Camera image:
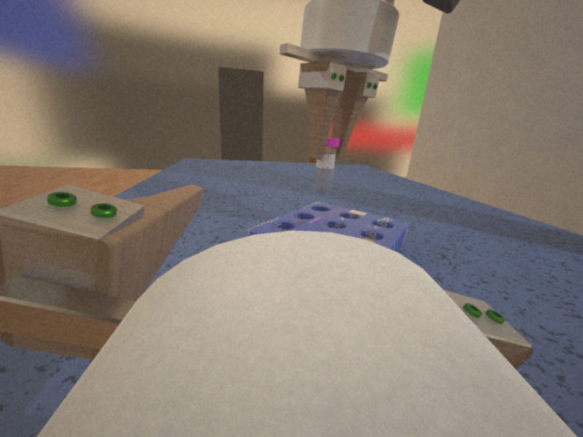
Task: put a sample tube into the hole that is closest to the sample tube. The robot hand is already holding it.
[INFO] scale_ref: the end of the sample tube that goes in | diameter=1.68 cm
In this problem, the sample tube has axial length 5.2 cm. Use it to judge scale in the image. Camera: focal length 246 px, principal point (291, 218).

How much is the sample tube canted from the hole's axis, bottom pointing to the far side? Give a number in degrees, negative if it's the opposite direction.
0

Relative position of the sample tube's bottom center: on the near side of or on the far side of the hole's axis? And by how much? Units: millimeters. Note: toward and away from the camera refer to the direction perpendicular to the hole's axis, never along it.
Hard to tell from this view: probably between 13 mm to the near side and 2 mm to the far side. A closer look or another angle would help.

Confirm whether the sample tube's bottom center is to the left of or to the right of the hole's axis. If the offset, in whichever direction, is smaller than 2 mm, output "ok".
ok
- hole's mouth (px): (320, 208)
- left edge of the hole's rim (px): (311, 207)
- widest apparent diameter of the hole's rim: 18 px
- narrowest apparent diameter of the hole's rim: 5 px
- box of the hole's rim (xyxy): [311, 205, 329, 211]
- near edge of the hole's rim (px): (320, 210)
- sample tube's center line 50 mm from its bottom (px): (327, 140)
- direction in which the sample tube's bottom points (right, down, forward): [-0.06, 0.94, 0.34]
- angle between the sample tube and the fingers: 5°
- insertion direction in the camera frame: [-0.06, 0.94, 0.34]
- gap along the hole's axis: 15 mm
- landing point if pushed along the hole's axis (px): (320, 208)
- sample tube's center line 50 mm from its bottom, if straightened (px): (327, 140)
